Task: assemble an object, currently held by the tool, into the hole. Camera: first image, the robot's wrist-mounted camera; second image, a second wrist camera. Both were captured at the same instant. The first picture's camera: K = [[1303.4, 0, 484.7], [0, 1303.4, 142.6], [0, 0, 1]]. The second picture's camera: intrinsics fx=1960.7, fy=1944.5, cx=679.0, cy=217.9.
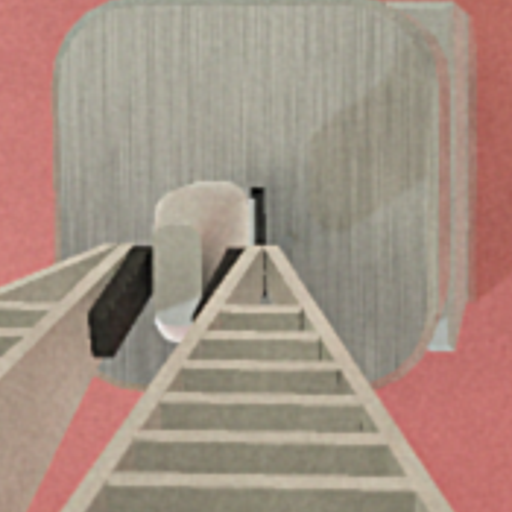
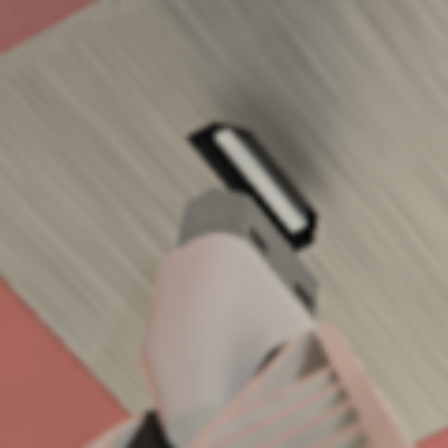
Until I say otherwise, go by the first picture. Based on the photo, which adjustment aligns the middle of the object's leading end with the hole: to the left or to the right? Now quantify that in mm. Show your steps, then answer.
Tip at (232, 241), hole at (247, 241)
Gap along the axis ≈ 8.2 mm
Pushed straight in, it lands at (246, 233)
Its miss has a component of 0.4 px to the left
Scale that way ≈ 7.66 px/mm
Offset = 0.4 / 7.66 = 0.1 mm
Answer: Right, 0.1 mm
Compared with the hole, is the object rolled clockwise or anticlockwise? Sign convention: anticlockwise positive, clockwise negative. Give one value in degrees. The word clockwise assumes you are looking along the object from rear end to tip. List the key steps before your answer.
Across its tip, its midline runs from (232, 185) to (232, 297)
Matched to the hole, that would run from (231, 185) to (233, 297)
So it's rolled about 0°
Answer: 0
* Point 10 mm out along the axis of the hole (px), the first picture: (229, 252)
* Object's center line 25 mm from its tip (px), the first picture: (180, 273)
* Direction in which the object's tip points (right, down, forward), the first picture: [0.03, -0.06, 1.00]
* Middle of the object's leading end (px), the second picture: (261, 250)
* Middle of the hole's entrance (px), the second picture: (260, 186)
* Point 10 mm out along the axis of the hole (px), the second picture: (250, 253)
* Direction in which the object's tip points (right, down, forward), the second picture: [-0.10, -0.55, 0.83]
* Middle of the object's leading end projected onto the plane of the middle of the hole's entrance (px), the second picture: (268, 195)
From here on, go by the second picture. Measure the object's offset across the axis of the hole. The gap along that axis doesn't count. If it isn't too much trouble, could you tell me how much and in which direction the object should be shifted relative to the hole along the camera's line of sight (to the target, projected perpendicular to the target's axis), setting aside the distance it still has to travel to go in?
0.8 mm toward the camera
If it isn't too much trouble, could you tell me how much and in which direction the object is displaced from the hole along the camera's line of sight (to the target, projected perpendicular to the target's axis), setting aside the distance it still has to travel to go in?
0.8 mm away from the camera
